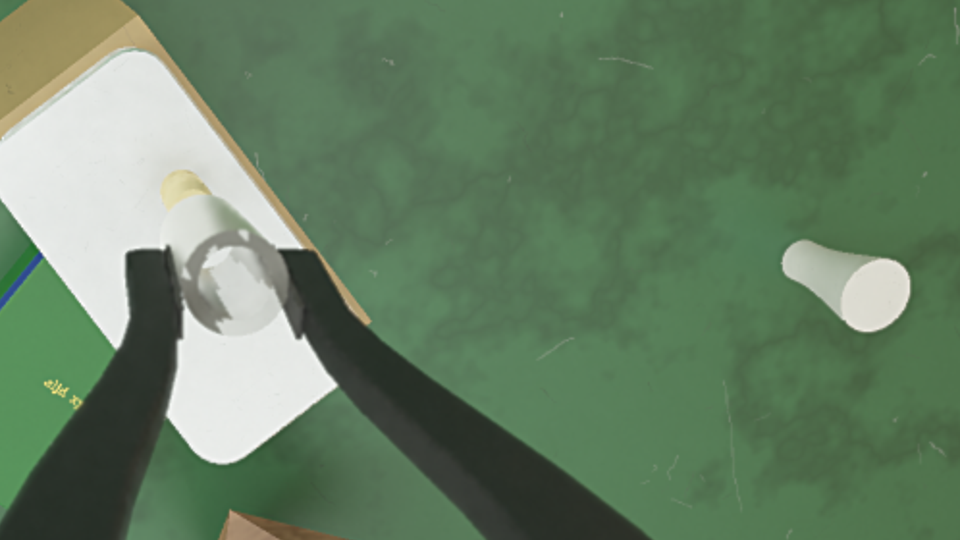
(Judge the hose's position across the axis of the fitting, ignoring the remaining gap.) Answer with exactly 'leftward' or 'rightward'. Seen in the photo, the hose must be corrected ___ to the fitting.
rightward
